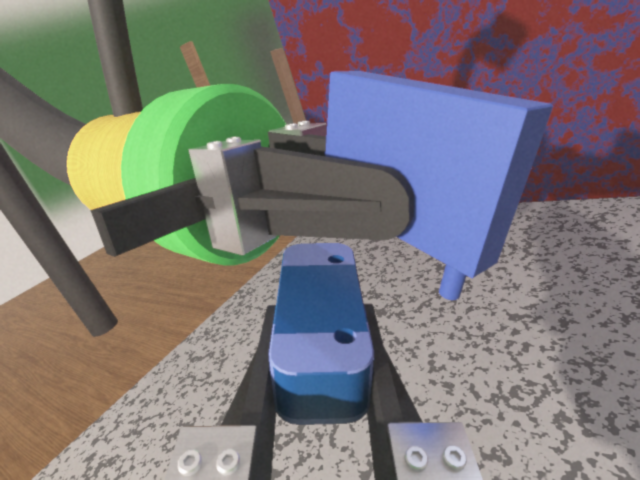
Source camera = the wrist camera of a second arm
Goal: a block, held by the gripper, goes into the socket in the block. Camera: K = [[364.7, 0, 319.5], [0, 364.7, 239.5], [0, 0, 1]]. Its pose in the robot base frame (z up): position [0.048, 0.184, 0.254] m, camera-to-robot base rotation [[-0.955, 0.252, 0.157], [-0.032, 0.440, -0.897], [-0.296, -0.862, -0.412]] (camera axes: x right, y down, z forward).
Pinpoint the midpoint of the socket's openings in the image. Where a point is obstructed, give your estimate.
[339, 291]

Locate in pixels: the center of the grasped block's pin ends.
[391, 259]

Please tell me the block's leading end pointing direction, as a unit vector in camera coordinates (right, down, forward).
[-0.05, 0.86, 0.51]

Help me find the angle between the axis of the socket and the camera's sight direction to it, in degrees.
54

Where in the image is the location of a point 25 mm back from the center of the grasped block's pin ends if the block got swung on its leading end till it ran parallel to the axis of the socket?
[398, 186]

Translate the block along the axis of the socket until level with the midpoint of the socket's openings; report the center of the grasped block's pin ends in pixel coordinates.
[388, 292]

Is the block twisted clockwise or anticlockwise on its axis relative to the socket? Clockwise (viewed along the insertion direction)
Anticlockwise

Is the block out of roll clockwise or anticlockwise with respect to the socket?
Anticlockwise

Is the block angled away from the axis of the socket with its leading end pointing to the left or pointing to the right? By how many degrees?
4° left

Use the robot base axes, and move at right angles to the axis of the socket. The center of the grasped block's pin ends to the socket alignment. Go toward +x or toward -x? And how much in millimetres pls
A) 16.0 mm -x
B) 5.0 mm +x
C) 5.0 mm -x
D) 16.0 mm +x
D

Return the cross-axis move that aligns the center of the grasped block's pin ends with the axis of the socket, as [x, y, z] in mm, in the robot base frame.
[16.0, -0.3, 4.7]

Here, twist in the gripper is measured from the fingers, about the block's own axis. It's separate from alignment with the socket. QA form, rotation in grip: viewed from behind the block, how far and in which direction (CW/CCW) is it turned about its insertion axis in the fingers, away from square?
16° CW

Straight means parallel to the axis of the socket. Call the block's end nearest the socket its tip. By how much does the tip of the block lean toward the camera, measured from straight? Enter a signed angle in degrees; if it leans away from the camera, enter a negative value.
-2°

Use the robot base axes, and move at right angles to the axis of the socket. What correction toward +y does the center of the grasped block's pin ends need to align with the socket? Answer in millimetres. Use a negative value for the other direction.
-0.3
